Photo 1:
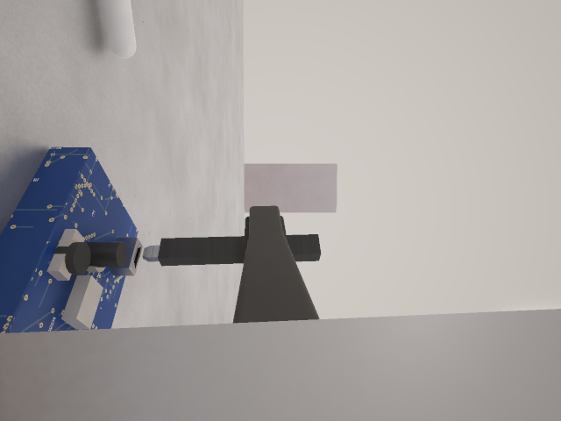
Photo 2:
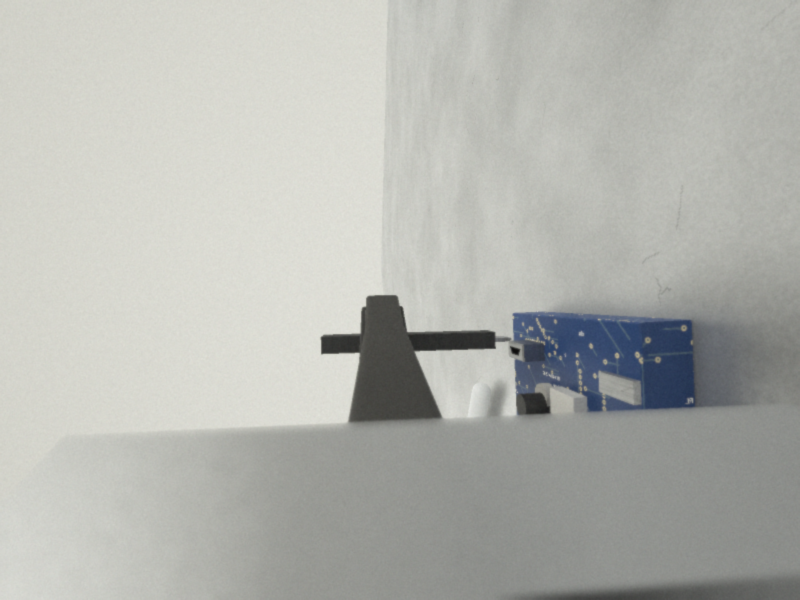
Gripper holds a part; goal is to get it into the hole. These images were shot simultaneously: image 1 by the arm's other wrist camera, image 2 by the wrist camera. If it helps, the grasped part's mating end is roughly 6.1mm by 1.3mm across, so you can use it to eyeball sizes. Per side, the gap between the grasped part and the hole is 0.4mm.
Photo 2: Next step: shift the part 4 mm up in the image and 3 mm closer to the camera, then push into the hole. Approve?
No. That move goes the wrong way. Swing the part's back end 2 deg closer to the camera, pivoting on its tip. Shift the part 4 mm down in the image and 3 mm closer to the camera. Then push it straight in.

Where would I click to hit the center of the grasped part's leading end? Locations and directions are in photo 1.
[143, 252]

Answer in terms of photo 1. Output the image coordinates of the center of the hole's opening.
[137, 256]

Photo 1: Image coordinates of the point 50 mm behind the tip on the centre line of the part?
[296, 248]

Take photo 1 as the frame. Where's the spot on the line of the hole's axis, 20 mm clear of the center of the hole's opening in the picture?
[201, 256]

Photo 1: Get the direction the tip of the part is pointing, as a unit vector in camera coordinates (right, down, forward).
[-1.00, 0.02, -0.07]

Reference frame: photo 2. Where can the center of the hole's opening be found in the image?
[515, 351]

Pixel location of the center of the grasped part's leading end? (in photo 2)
[509, 338]

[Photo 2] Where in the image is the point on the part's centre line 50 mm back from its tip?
[347, 343]

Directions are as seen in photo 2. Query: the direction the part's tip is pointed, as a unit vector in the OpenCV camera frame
[1.00, -0.02, 0.07]

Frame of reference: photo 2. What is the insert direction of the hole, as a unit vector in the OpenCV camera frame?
[0.99, -0.04, 0.11]

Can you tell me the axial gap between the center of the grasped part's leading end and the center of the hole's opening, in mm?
0 mm

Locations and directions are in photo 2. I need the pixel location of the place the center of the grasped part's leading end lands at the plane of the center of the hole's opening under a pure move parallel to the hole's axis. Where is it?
[510, 338]

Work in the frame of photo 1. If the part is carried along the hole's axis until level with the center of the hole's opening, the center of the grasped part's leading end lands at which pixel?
[142, 252]
